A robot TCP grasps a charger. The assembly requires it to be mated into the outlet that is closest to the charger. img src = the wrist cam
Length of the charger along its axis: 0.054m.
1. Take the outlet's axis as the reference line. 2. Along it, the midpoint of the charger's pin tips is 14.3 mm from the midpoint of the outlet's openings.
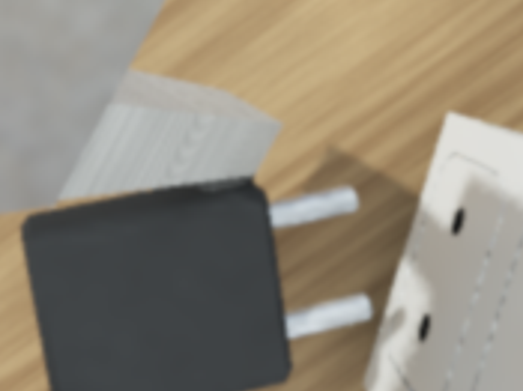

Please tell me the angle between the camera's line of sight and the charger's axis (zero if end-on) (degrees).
71 degrees
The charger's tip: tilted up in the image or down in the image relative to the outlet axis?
Up
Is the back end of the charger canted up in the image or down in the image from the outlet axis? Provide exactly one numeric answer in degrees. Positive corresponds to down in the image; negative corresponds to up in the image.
27
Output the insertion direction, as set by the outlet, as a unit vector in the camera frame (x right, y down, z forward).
[0.96, 0.28, 0.07]
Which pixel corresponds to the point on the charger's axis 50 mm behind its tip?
[62, 321]
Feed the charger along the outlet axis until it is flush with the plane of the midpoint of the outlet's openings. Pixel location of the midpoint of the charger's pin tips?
[441, 274]
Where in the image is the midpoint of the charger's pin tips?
[360, 252]
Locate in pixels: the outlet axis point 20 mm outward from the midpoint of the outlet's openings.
[327, 243]
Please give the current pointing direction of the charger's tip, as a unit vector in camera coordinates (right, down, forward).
[0.96, -0.18, 0.20]
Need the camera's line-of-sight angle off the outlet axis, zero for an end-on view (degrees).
69 degrees
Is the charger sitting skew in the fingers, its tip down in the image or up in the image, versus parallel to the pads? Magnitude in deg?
Up, 37 degrees
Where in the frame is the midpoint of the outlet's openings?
[441, 274]
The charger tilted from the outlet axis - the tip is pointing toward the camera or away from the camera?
Away
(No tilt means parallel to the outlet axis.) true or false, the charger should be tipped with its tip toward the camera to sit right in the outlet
true
